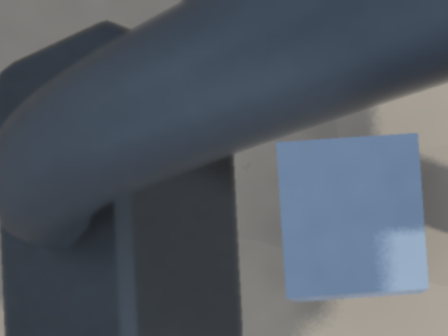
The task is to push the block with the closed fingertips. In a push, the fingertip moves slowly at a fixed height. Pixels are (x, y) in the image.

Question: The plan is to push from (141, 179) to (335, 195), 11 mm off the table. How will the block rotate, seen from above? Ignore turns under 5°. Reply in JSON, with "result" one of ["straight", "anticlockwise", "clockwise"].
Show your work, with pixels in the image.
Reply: In the image, it goes mostly right.
The center of mass is at (352, 222).
The push's line passes above the center of mass.
Pushing right, above the center of mass, turns it clockwise.
Answer: {"result": "clockwise"}
